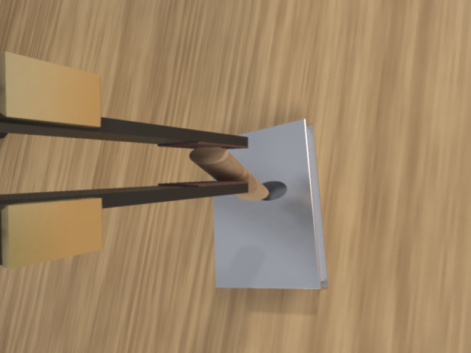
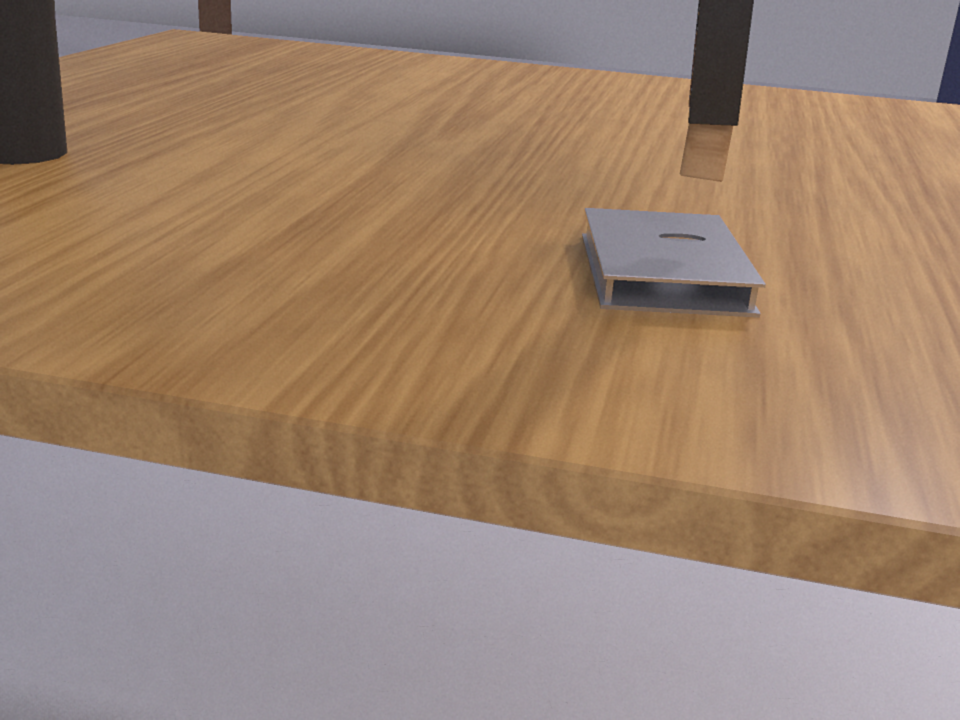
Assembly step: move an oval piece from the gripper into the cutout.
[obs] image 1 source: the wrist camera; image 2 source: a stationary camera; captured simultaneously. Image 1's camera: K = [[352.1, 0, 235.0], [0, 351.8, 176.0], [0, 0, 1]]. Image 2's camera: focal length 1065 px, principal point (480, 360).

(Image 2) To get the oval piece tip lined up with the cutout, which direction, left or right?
Left

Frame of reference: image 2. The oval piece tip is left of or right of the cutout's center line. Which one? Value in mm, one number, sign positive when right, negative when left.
5

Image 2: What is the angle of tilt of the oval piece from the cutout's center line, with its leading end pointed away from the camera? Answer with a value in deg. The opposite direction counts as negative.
-13.4

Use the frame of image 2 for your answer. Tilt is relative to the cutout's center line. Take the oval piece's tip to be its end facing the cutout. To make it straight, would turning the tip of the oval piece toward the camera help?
No

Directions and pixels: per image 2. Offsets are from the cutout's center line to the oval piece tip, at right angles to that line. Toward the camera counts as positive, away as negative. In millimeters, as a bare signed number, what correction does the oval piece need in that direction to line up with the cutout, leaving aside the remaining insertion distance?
-5

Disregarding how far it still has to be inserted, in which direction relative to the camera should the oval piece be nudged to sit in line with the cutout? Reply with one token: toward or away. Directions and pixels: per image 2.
away

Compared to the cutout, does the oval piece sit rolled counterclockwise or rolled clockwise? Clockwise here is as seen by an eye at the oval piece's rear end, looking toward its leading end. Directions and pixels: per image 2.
Clockwise

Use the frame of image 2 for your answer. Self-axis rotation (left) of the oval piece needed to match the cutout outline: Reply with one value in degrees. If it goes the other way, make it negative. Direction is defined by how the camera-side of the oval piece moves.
-9.1

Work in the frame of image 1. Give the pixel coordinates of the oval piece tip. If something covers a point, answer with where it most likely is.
(252, 193)

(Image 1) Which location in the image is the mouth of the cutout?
(270, 190)

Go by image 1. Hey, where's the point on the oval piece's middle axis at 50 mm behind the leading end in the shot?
(208, 154)

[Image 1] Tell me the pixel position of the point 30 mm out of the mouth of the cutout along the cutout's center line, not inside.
(247, 184)

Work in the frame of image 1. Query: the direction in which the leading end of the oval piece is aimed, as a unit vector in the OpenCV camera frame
[0.44, 0.39, 0.81]

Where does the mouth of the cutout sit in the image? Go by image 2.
(682, 237)

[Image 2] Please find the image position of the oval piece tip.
(700, 178)

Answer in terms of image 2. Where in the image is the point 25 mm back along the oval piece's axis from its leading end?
(710, 126)

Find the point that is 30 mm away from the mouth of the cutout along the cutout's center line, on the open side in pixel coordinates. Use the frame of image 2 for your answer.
(690, 179)

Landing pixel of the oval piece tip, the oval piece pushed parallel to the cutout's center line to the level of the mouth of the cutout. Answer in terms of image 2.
(691, 241)

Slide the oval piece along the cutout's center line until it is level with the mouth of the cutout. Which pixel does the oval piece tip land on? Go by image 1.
(275, 199)

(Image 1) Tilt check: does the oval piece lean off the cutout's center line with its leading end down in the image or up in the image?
Down

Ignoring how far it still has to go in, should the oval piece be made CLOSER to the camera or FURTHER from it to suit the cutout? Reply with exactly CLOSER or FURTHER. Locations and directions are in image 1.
FURTHER

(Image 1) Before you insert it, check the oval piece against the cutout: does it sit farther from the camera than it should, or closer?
Closer
